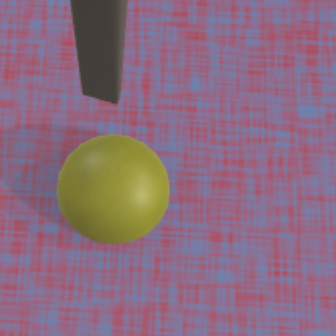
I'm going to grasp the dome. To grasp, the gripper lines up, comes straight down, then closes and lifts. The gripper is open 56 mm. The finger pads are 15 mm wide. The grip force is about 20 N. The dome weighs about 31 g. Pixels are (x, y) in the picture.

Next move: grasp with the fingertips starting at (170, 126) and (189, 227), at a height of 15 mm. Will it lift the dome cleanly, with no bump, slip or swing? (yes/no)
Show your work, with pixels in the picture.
Way in: clear.
Between the pads: nothing. They close 1 mm to the side of it.
Answer: no
